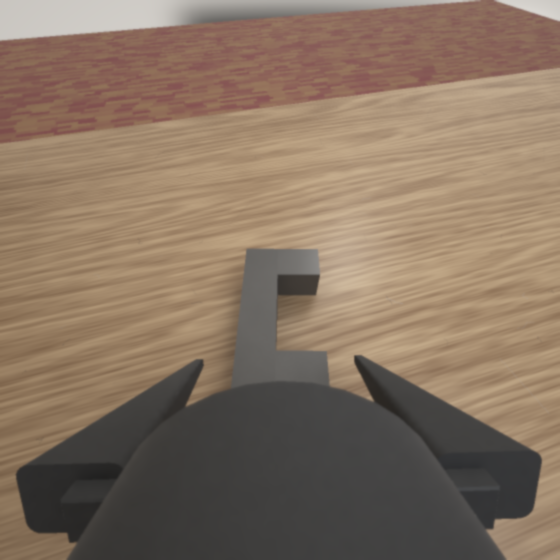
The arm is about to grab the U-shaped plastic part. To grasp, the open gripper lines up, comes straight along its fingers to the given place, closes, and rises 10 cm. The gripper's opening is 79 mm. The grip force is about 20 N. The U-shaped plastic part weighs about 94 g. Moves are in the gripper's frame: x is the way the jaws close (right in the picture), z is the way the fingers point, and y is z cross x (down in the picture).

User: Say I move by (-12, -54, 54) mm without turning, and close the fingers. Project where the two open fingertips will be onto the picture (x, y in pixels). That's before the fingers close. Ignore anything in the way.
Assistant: (201, 251) and (317, 248)

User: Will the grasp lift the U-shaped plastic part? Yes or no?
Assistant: No

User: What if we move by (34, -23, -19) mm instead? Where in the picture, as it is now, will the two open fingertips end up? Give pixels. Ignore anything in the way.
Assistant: (266, 333) and (444, 329)

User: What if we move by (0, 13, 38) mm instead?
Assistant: (220, 353) and (337, 350)
